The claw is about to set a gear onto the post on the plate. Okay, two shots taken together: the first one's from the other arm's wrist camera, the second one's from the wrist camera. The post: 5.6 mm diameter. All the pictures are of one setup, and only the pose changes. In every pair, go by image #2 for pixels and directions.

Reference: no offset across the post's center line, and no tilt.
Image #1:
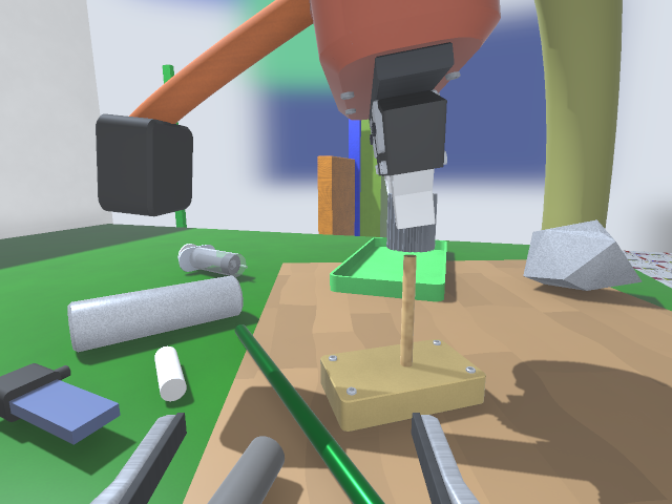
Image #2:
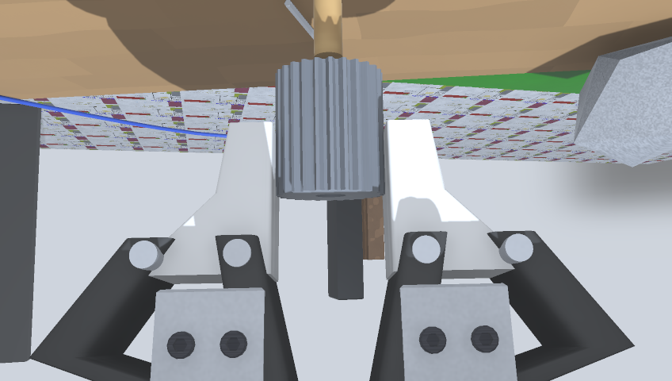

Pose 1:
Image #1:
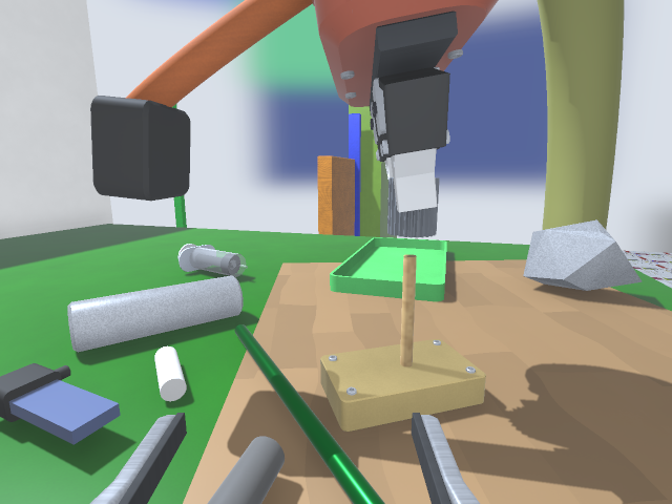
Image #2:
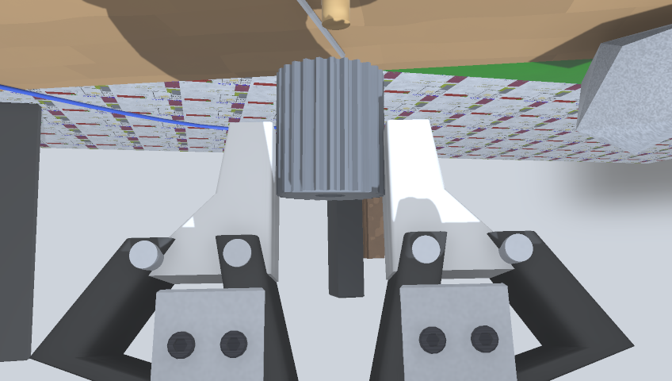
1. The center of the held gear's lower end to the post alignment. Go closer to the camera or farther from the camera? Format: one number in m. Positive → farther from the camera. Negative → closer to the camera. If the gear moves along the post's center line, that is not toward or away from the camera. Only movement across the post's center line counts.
0.000

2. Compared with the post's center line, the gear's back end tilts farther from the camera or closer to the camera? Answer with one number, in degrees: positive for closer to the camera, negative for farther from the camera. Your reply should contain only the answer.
0

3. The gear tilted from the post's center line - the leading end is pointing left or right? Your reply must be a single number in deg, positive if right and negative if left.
+1

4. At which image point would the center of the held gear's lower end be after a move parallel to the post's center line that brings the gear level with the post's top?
(329, 24)

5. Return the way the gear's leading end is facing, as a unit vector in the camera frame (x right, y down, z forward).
[0.00, -0.99, 0.11]
